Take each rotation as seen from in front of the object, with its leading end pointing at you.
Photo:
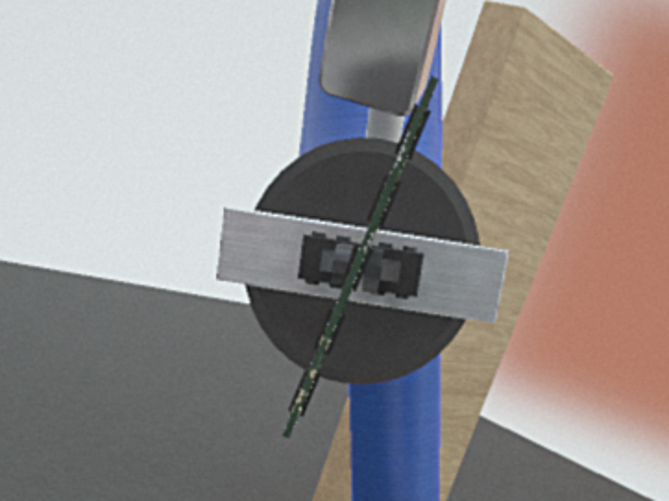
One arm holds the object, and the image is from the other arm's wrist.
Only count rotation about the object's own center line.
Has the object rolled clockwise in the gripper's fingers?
Yes
